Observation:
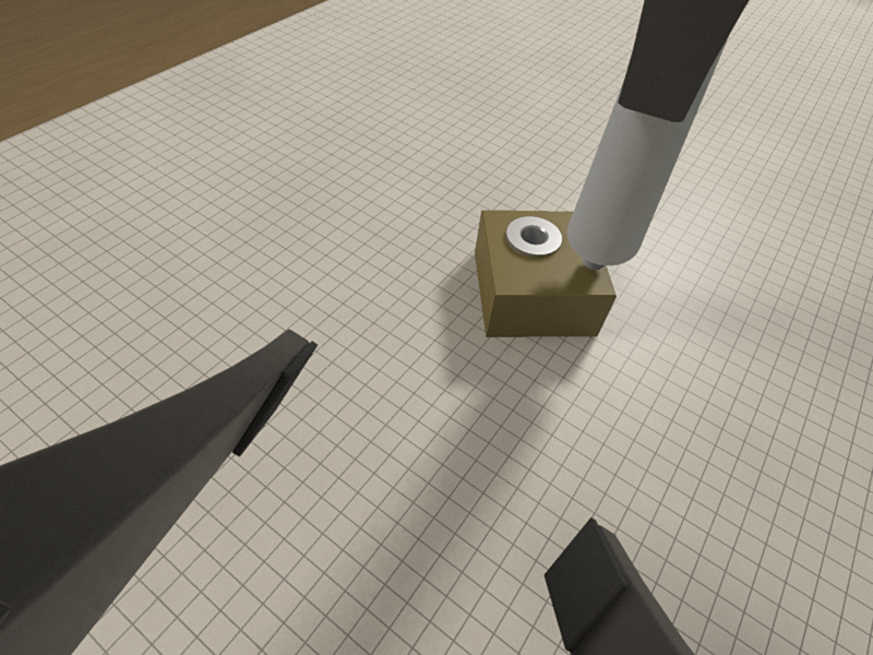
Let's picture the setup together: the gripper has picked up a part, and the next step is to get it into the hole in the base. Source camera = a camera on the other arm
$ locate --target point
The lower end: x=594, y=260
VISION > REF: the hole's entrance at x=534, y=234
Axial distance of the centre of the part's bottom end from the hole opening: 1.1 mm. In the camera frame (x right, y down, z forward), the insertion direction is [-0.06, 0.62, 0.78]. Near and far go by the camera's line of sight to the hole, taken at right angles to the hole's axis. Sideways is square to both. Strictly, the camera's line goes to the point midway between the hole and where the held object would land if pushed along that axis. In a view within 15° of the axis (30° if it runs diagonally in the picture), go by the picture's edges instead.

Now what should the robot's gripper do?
Tilt the part's rear end 12 degrees further from the camera, pivoting on its lower end. Move the part 26.4 mm to the left and 5.9 mm further from the camera. Then guide it straight in.

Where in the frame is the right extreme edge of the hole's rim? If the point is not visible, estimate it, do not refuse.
x=546, y=238

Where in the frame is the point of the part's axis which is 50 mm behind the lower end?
x=629, y=172

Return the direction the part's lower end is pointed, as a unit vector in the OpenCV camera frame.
[0.02, 0.46, 0.89]

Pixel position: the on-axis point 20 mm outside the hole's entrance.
x=544, y=196

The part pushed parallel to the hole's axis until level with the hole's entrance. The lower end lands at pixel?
x=593, y=262

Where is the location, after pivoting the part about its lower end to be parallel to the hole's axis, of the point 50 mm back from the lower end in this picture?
x=637, y=153
